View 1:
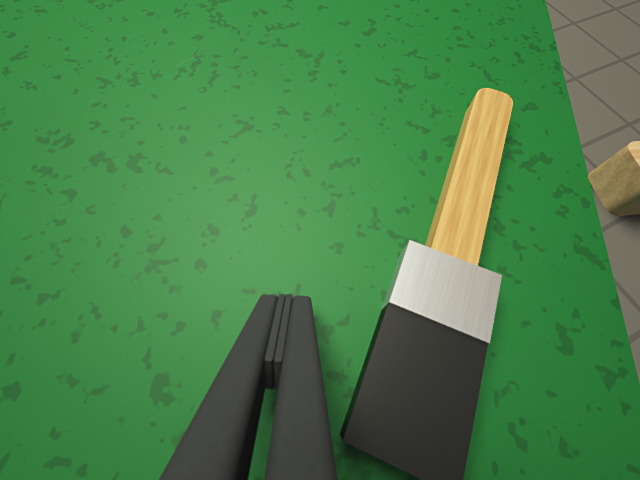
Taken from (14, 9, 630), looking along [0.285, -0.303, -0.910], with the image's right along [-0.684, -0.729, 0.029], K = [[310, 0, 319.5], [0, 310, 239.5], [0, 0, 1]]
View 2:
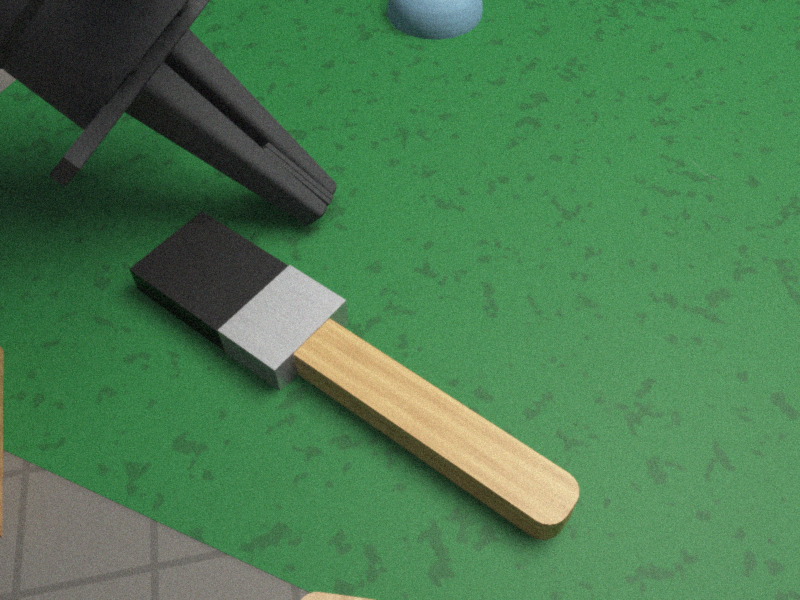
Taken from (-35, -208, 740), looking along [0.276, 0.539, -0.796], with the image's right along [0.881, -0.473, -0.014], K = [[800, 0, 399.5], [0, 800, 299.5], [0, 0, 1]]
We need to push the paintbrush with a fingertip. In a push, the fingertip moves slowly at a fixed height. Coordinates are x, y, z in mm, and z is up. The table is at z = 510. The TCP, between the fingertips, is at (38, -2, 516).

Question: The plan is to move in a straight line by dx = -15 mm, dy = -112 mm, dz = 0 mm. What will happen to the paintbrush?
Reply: It slides, and turns clockwise by about 5° (seen from above).
